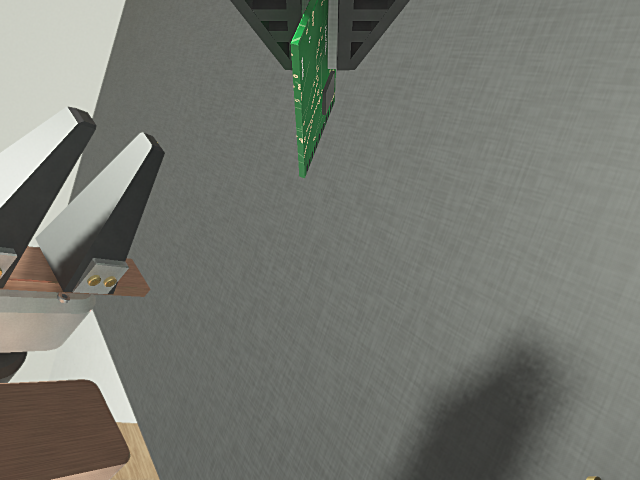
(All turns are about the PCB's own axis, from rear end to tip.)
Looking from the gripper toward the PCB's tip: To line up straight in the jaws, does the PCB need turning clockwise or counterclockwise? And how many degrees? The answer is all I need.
Counterclockwise, 19°
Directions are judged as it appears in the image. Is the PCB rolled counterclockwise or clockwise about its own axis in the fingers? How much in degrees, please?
Clockwise, 19°
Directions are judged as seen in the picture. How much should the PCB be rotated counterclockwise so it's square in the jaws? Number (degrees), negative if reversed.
19
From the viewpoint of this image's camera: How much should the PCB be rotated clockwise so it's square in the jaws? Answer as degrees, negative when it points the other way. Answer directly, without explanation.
-19
